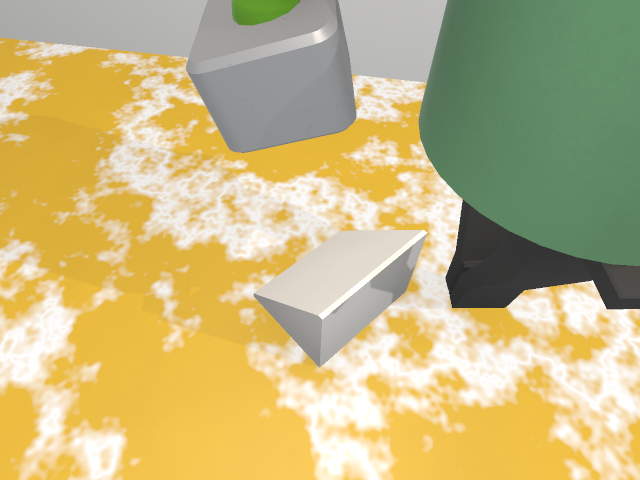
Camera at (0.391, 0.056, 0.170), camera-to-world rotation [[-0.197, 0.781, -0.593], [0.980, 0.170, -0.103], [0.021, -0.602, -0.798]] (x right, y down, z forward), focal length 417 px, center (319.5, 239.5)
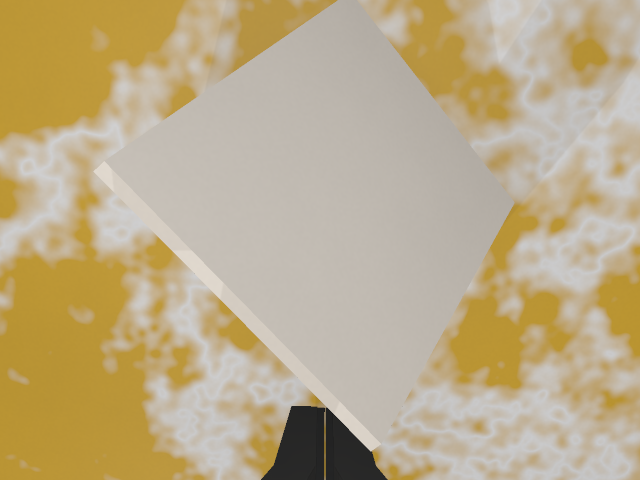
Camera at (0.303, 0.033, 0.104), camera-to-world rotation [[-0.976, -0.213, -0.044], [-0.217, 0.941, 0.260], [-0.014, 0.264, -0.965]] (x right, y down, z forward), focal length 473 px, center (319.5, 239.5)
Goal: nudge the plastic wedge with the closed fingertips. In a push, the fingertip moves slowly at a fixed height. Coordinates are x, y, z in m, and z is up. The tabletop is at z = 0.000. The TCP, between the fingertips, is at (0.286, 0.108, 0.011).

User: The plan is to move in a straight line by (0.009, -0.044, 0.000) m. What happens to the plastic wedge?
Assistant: It slides, and turns counterclockwise by about 15° (seen from above).

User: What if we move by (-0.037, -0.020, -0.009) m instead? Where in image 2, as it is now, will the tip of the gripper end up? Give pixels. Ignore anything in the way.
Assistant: (491, 384)
